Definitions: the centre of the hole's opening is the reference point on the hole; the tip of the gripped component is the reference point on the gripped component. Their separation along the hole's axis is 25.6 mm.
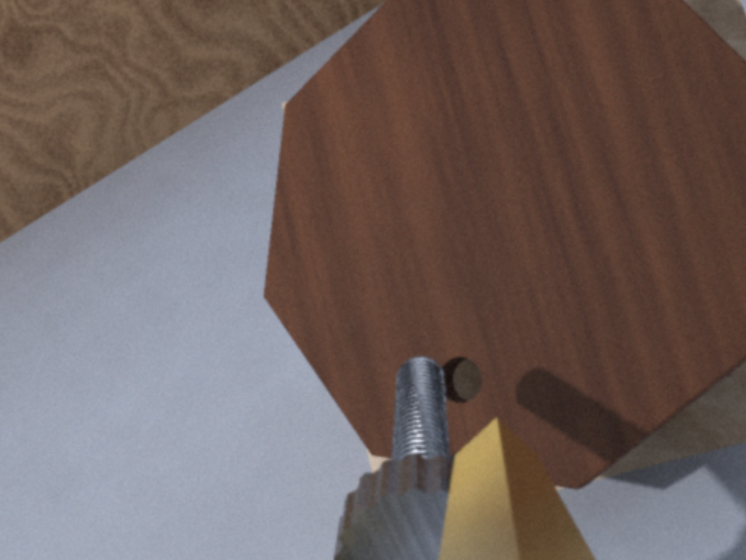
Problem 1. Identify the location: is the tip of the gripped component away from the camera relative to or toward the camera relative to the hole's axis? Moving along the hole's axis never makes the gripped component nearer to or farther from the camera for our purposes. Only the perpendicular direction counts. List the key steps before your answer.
Tip at (420, 377), hole at (460, 379)
Gap along the axis ≈ 25.6 mm
Pushed straight in, it lands at (473, 377)
Its miss has a component of 13.9 px toward the camera
Scale that way ≈ 4.94 px/mm
Offset = 13.9 / 4.94 = 2.8 mm
=> Toward
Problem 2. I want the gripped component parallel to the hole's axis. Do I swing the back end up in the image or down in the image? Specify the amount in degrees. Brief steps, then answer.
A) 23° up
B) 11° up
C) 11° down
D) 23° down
Tip at (420, 377)
50 mm back along its center line: (421, 554)
If it were straight, that would be at (246, 377)
The difference has a component of 176.8 px down in the image
At about 9.0 px/mm, that's 176.8 / 9.0 = 19.6 mm
Its back end leans asin(19.6 / 50) = 23° that way, so its tip points up in the image
=> A
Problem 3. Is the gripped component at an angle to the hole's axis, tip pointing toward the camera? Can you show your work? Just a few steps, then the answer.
Tip at (420, 377)
50 mm back along its center line: (421, 554)
If it were straight, that would be at (246, 377)
The difference has a component of 142.1 px toward the camera
At about 7.81 px/mm, that's 142.1 / 7.81 = 18.2 mm
Its back end leans asin(18.2 / 50) = 21° that way, so its tip points away from the camera
=> No
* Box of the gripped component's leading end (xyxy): [397, 355, 443, 399]
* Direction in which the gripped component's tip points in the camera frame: [0.00, -0.30, 0.95]
